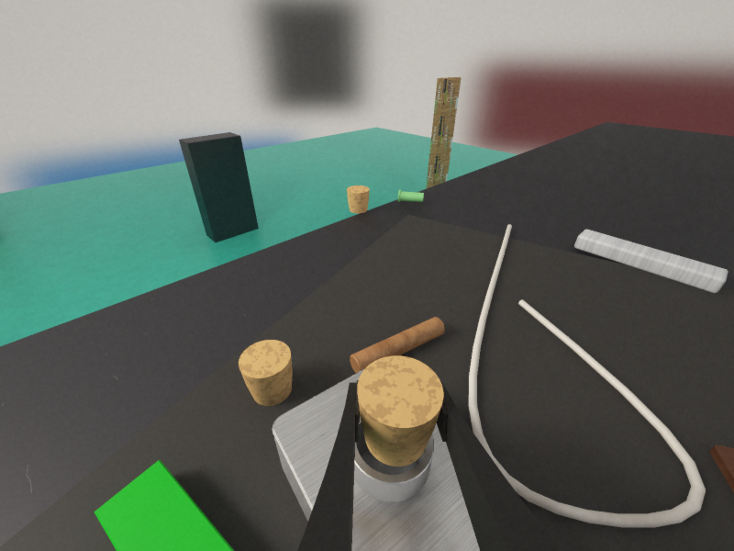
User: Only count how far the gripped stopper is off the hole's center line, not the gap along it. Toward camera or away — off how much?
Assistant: 1.8 mm toward the camera.
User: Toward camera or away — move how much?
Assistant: 1.8 mm away from the camera.
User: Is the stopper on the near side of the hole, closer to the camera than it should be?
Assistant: Yes
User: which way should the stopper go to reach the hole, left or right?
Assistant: left
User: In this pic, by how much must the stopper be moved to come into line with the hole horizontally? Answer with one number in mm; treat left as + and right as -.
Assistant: +1.6 mm
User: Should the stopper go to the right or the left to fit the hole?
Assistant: It should go to the left.
